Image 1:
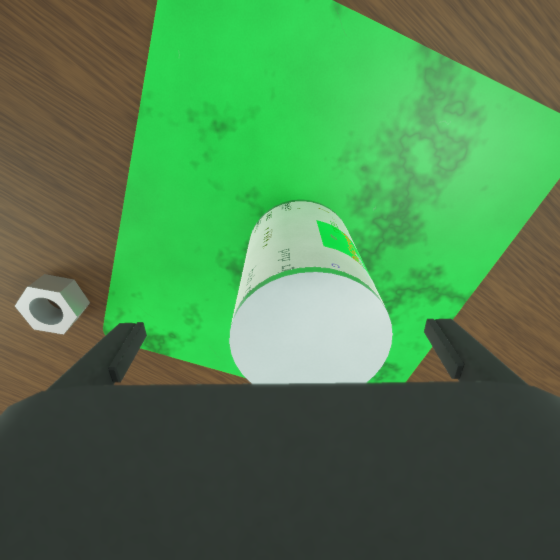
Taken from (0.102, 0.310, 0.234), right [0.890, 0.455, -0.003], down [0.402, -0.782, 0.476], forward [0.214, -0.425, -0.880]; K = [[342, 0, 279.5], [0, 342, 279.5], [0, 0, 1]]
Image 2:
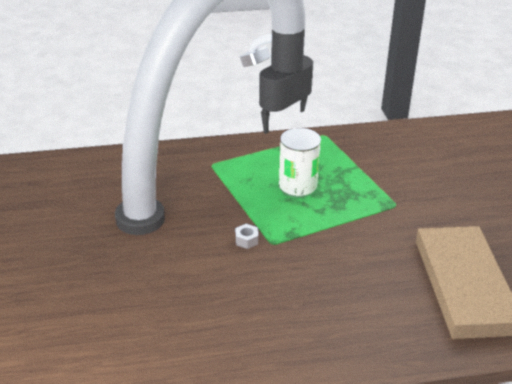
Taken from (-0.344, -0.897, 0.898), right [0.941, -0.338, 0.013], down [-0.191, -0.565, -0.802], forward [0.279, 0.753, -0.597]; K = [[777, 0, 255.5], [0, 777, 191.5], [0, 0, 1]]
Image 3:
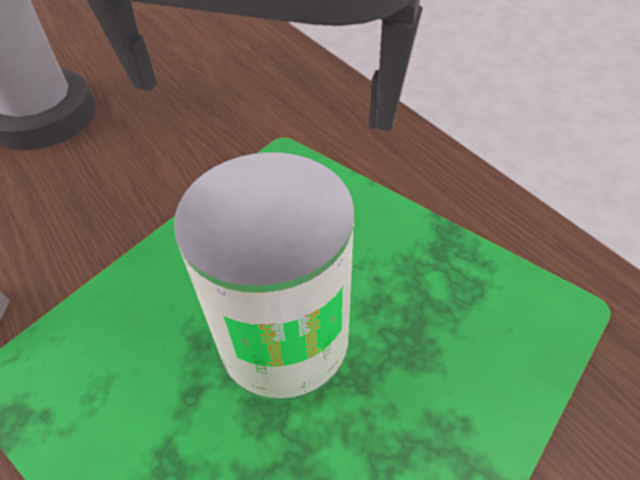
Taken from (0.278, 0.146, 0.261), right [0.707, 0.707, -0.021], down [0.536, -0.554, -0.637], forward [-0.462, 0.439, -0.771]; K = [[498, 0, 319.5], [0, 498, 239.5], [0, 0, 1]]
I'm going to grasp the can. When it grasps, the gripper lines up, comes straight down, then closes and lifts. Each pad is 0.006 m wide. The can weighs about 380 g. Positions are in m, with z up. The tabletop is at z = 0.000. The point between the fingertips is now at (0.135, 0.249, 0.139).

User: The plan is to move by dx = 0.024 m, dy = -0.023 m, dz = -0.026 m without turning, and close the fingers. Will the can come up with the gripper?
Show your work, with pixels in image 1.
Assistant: Open fingertips: (203, 350) and (414, 348)
Their height above the table: 0.113 m
Way in: clear.
Between the pads: nothing. They close 0.003 m short of it.
Answer: No
